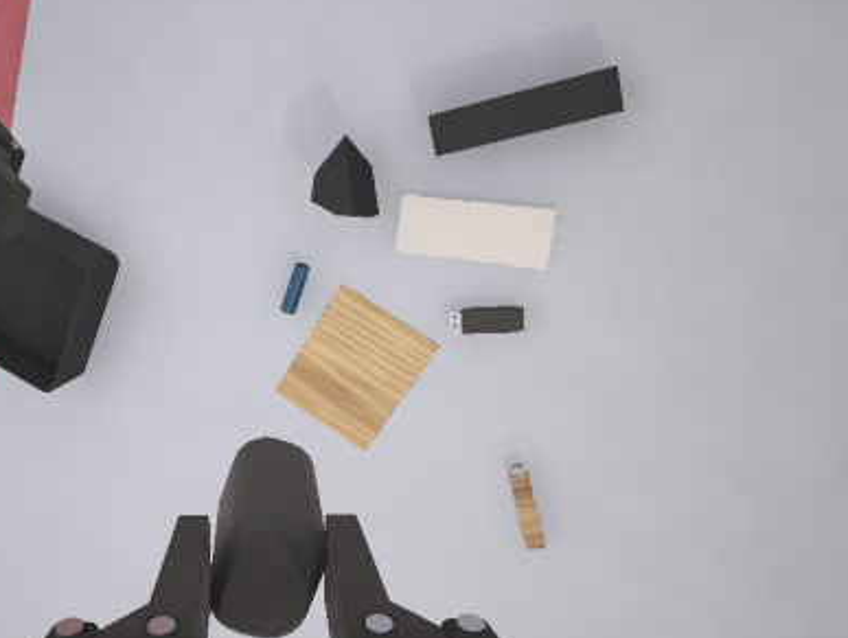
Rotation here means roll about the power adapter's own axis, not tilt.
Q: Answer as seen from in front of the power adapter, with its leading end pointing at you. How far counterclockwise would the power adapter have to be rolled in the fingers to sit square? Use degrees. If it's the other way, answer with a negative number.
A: -19
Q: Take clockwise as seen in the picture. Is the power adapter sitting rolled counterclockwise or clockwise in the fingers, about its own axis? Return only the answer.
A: Clockwise
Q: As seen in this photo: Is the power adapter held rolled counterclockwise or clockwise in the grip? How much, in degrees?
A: Clockwise, 19°
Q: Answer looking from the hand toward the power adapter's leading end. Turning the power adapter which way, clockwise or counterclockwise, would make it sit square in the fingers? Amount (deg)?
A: Counterclockwise, 19°
